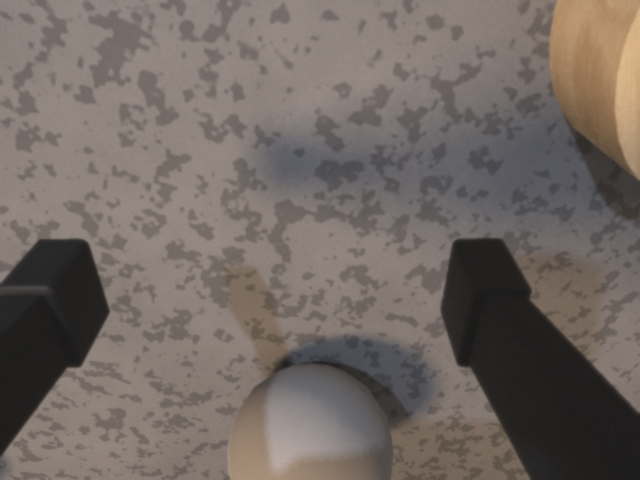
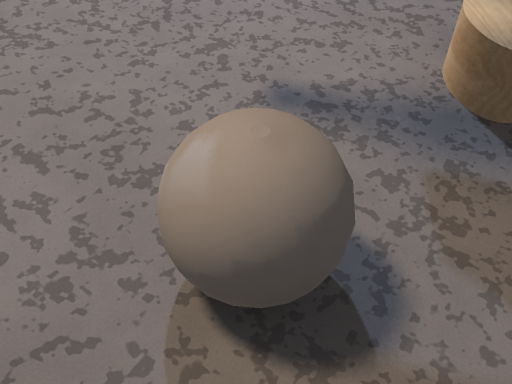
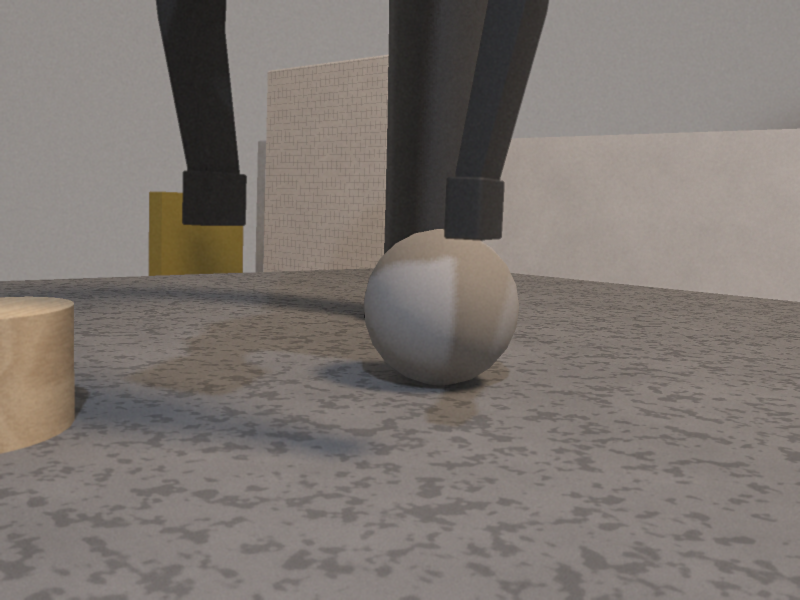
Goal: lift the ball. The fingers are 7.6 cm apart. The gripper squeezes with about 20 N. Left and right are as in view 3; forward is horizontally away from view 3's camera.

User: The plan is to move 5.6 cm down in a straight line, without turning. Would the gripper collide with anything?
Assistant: No
